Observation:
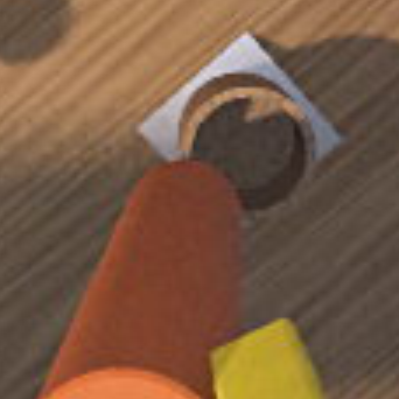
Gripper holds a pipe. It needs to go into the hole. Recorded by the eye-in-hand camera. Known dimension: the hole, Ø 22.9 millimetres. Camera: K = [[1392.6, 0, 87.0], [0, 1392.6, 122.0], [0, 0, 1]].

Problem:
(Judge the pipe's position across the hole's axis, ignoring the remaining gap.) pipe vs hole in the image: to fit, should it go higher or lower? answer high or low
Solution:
high
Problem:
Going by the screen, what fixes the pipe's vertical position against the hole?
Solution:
Bring it higher
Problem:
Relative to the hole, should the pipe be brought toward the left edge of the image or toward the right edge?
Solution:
It should be brought toward the right edge.
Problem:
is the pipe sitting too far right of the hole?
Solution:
no
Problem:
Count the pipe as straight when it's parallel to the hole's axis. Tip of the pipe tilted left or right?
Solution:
Right
